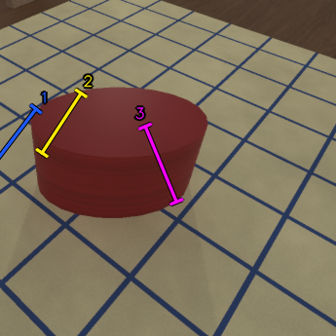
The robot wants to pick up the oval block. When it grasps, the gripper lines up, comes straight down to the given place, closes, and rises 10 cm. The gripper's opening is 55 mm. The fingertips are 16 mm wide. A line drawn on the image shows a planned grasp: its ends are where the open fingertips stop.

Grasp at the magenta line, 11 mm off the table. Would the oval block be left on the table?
No
